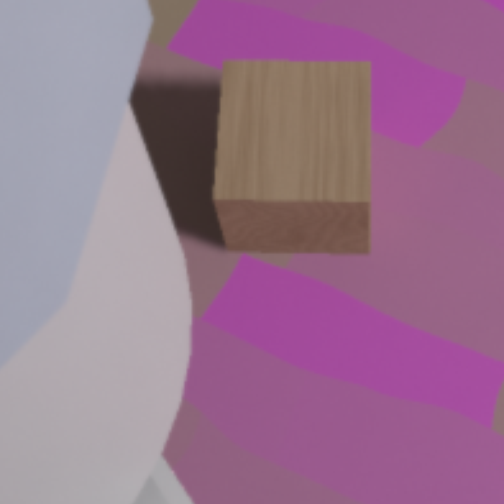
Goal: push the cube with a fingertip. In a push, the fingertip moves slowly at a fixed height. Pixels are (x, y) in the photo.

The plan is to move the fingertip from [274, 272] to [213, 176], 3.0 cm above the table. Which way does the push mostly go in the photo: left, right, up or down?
up

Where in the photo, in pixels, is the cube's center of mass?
[297, 158]

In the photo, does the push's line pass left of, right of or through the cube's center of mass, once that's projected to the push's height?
Left of it

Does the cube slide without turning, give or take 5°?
No
